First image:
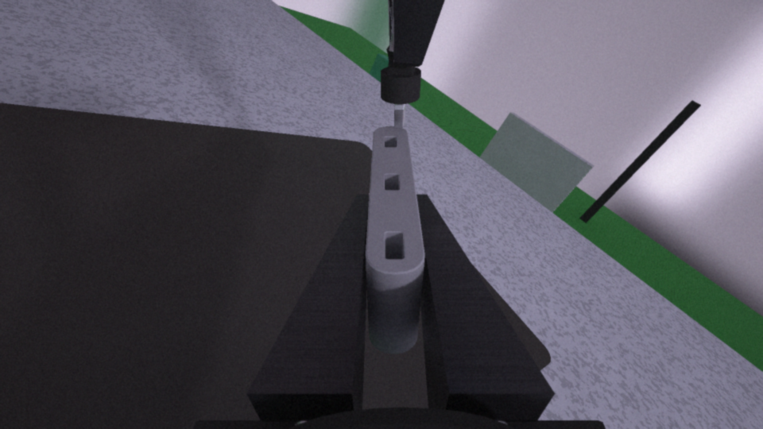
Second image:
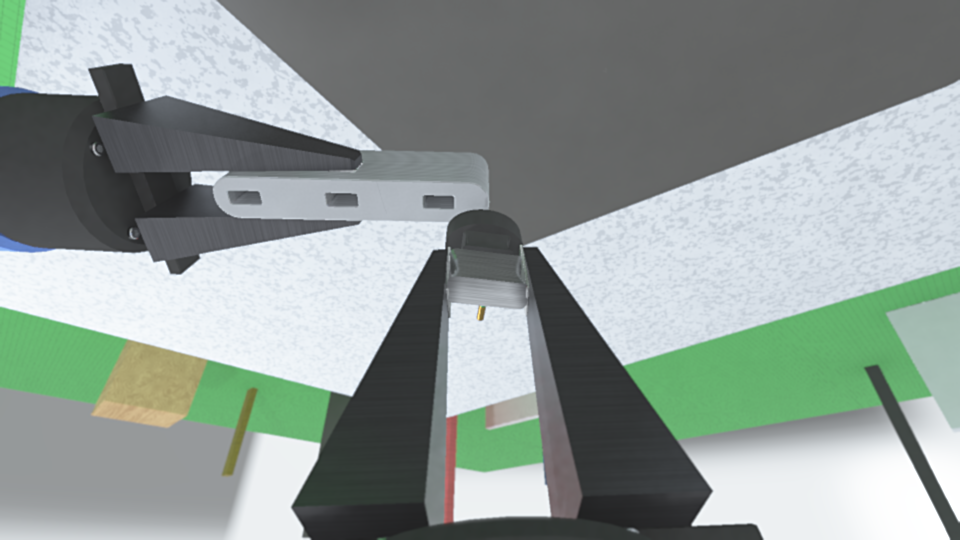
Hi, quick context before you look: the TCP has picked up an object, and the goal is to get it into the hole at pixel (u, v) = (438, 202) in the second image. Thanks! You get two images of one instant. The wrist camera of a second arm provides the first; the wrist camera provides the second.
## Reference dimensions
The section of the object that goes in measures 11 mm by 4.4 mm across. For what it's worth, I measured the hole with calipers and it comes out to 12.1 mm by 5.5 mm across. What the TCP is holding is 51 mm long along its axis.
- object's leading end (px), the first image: (399, 124)
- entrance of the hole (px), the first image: (390, 141)
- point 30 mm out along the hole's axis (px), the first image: (391, 74)
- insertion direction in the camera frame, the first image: [0.00, 0.82, 0.57]
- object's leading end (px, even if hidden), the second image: (482, 216)
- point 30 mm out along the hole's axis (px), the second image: (430, 239)
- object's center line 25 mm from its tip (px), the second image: (484, 248)
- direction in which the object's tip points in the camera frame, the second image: [-0.03, -0.52, 0.85]
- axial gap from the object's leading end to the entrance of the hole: 2 mm
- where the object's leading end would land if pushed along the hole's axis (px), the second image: (482, 214)
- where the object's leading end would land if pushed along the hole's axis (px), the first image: (399, 127)
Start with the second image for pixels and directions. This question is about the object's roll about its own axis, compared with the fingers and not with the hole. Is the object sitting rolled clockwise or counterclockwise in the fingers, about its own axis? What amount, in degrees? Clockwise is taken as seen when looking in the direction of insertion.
10° clockwise
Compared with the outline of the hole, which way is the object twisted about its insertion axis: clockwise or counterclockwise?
It's twisted clockwise.
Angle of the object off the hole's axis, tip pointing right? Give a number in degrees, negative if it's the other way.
-2
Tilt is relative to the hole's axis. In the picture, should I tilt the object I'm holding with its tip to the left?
No
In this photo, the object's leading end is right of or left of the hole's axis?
right
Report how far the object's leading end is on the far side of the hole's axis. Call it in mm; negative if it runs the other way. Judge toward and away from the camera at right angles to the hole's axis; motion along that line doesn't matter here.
+3
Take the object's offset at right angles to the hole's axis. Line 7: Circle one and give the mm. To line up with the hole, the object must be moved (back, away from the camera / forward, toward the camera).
Forward, toward the camera, 3 mm
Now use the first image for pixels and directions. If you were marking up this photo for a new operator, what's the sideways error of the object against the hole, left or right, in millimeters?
Right, 4 mm
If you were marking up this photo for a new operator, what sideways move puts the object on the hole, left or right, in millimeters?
Left, 4 mm
